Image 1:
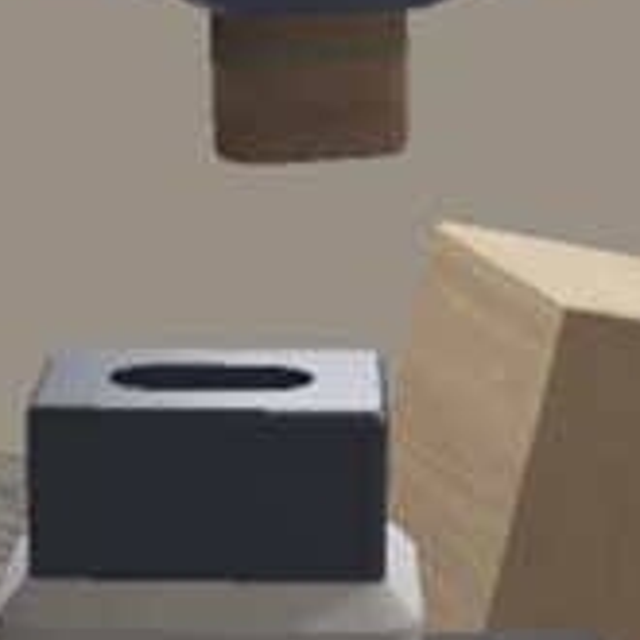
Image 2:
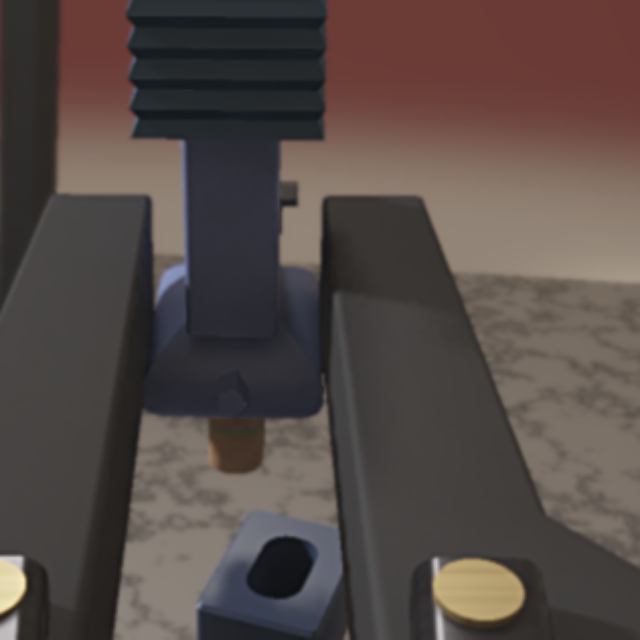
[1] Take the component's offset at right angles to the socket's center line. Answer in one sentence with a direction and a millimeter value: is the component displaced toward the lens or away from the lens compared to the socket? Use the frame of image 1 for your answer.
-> It is displaced 5.9 mm away from the lens.

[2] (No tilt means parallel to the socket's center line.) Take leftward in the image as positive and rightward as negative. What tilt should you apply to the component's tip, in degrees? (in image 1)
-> 2°

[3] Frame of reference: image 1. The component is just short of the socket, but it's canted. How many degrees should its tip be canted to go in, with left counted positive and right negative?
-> +2°

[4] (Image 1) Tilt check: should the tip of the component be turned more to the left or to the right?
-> left

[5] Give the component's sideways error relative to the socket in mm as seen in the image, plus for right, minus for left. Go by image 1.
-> +4.2 mm

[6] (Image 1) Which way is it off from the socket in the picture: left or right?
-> Right

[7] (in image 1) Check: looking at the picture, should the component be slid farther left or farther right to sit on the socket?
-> Farther left
